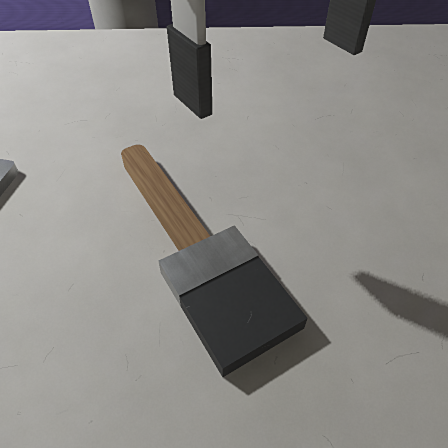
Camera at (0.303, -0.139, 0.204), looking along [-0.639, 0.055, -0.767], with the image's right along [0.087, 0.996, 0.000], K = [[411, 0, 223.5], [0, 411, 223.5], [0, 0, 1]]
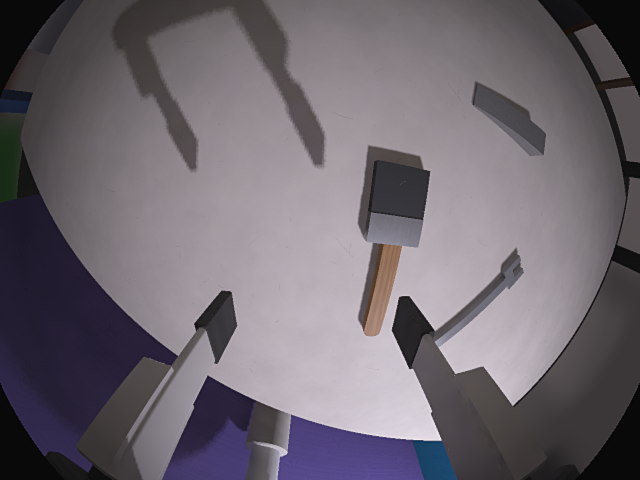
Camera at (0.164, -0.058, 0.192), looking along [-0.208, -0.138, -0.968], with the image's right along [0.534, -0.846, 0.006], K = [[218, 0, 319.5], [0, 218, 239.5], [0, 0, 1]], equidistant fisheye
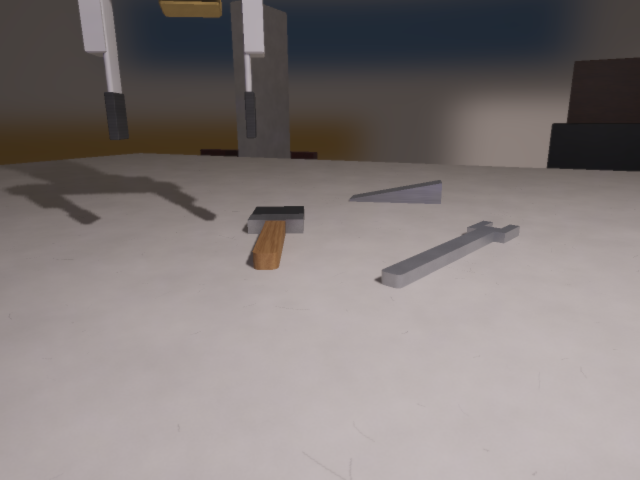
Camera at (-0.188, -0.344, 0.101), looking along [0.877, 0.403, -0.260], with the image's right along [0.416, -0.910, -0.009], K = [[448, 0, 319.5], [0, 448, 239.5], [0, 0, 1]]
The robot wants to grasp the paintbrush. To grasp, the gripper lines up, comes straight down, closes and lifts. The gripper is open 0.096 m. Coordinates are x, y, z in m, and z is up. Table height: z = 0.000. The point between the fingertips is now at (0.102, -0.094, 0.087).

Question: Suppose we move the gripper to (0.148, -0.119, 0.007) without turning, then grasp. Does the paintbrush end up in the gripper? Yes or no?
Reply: No

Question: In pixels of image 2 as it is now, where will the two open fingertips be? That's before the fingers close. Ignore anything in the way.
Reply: (312, 236) and (415, 240)

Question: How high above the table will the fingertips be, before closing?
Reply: 0.007 m
